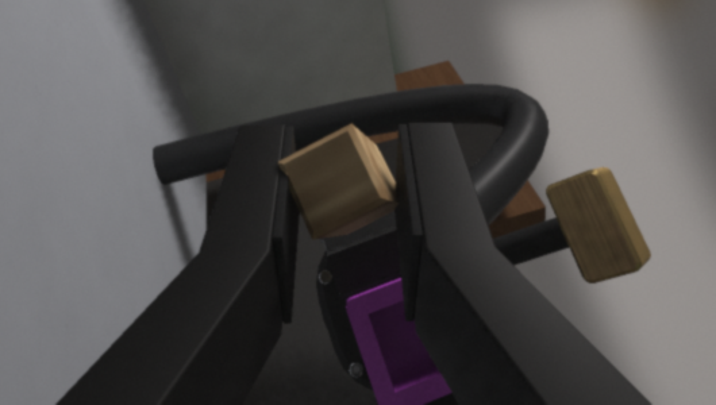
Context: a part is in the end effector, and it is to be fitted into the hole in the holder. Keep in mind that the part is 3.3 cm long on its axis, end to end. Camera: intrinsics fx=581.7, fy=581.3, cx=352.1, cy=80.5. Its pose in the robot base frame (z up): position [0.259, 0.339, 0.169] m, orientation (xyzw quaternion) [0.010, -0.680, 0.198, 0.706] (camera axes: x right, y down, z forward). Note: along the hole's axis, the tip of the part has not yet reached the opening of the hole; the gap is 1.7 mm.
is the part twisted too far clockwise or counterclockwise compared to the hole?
counterclockwise
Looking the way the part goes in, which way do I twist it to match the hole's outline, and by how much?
Clockwise, 5.8°
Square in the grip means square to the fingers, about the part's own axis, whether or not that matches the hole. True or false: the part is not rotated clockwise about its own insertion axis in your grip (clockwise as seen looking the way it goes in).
True
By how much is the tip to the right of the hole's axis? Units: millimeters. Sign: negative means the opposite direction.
-11.1
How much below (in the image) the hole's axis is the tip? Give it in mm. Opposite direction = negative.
-30.7
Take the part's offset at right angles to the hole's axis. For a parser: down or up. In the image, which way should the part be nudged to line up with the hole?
down
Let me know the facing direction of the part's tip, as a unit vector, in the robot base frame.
[-0.98, -0.02, 0.18]
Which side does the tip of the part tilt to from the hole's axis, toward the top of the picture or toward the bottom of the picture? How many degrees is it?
4.0 degrees up
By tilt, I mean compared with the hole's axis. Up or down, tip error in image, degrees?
Up 4.0°
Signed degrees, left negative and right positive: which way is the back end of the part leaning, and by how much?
-10.6°
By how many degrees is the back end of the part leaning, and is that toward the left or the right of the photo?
10.6°, toward the left.
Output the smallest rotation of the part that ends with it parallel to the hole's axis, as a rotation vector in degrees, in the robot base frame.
[0, -11, -1]
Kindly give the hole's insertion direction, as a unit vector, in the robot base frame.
[-1.00, 0.00, -0.01]
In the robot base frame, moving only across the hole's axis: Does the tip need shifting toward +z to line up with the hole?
yes
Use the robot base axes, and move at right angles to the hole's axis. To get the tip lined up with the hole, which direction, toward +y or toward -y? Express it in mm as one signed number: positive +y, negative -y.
32.5
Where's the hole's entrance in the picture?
(416, 338)
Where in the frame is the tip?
(362, 189)
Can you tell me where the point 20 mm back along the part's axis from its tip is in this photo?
(345, 184)
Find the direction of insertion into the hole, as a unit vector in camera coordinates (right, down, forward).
[-0.01, 0.30, 0.95]
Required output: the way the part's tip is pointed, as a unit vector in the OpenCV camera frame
[0.18, 0.23, 0.96]
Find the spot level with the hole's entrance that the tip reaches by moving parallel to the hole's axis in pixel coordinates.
(362, 190)
